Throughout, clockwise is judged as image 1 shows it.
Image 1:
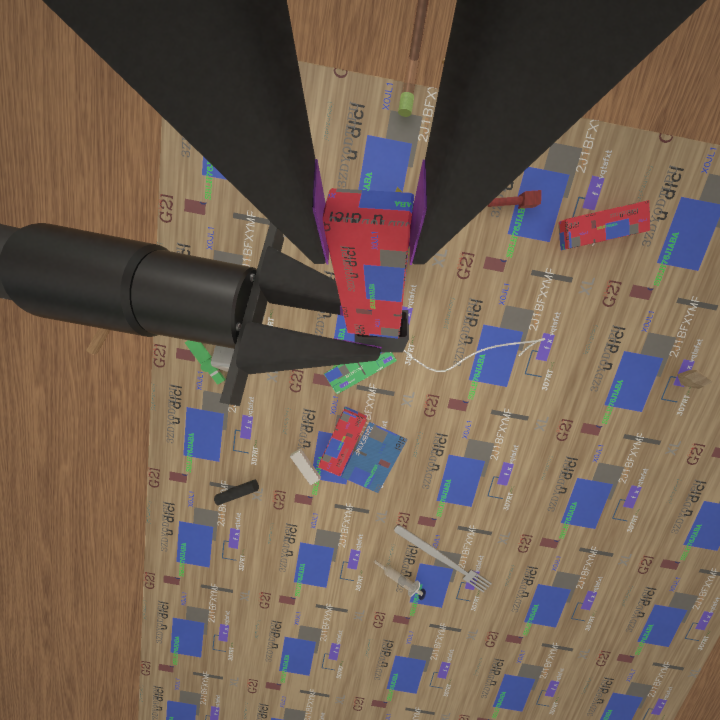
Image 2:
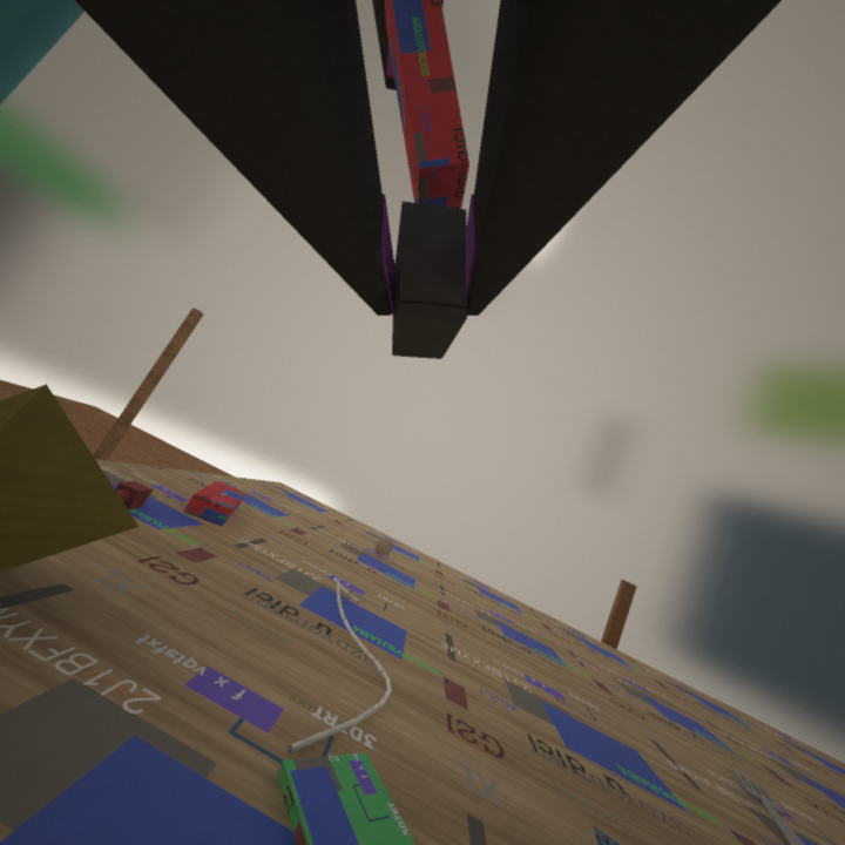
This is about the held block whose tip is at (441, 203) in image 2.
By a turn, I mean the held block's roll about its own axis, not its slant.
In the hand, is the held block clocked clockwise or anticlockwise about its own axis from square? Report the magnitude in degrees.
Clockwise, 8 degrees
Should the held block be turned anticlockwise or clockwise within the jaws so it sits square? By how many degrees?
Anticlockwise, 8 degrees
